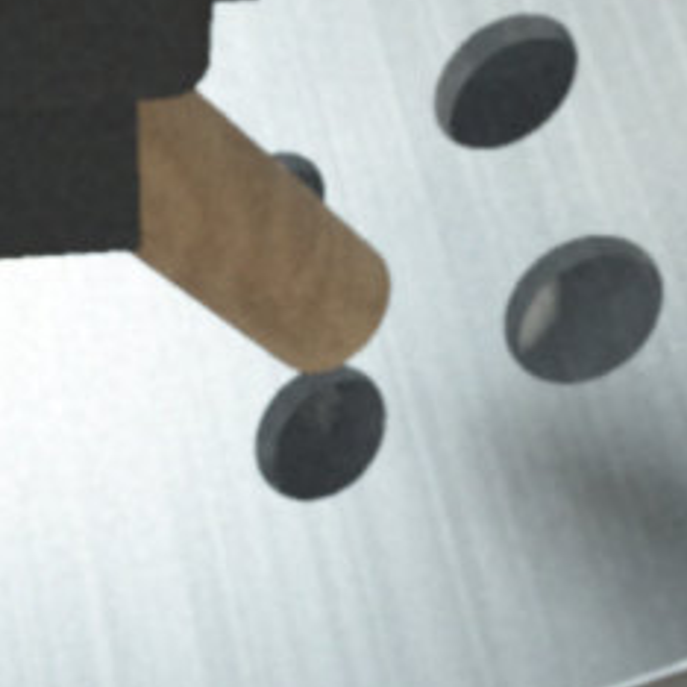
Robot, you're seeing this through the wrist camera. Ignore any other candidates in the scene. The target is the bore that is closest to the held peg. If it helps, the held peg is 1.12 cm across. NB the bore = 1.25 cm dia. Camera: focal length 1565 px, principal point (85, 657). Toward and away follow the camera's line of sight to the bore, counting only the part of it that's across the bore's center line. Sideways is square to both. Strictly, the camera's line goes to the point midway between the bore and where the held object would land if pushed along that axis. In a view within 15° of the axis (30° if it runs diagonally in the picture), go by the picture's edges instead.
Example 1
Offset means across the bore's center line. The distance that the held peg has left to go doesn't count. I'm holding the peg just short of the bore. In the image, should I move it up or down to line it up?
down
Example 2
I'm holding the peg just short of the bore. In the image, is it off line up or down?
up
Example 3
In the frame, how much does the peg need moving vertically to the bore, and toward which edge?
8.0 mm, toward the bottom edge
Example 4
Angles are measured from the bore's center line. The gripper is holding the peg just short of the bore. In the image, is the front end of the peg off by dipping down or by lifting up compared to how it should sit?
up
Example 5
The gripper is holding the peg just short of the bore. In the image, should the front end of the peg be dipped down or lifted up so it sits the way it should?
down
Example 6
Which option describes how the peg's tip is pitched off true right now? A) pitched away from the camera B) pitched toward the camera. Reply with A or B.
B
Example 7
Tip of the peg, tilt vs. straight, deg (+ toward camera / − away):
2.2°
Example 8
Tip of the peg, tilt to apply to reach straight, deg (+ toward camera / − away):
-2.2°
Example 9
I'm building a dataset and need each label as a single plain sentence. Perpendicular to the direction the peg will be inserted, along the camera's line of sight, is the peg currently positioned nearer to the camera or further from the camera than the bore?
It is positioned nearer to the camera.
